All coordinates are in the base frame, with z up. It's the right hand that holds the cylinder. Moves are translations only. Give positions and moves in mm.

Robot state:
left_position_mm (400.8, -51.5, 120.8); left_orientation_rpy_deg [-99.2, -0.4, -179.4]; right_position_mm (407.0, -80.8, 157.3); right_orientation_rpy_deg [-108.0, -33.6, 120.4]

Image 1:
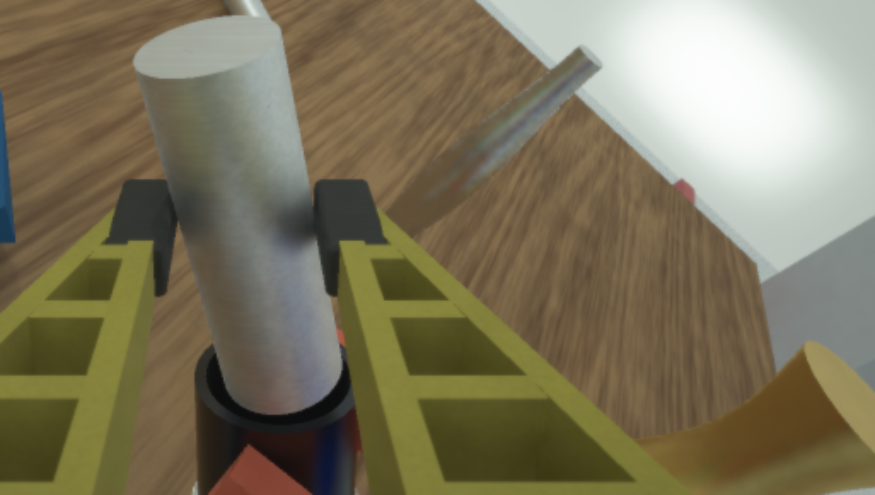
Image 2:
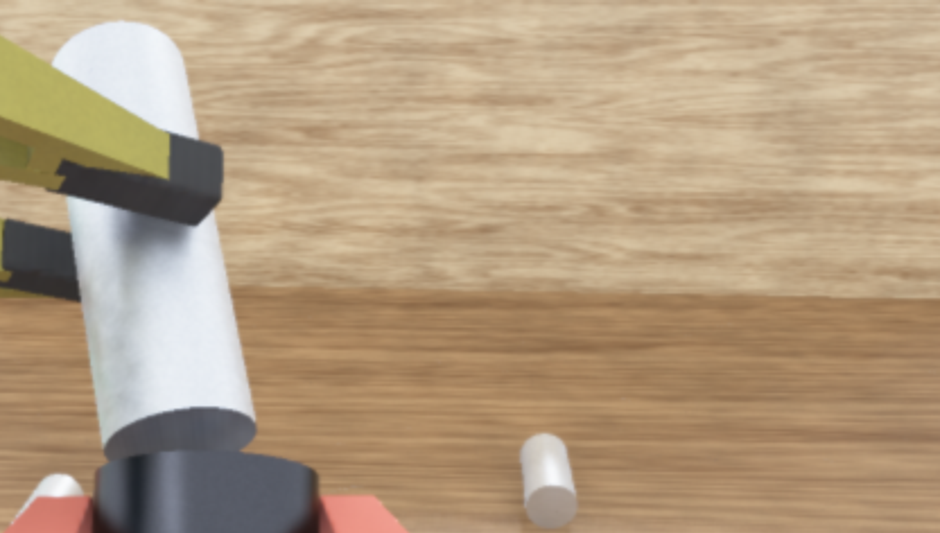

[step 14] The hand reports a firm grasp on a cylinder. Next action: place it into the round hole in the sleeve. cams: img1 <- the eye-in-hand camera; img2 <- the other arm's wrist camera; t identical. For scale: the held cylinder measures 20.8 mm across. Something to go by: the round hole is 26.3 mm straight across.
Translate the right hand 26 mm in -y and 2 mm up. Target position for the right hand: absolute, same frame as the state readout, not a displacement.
(407.0, -106.8, 159.3)
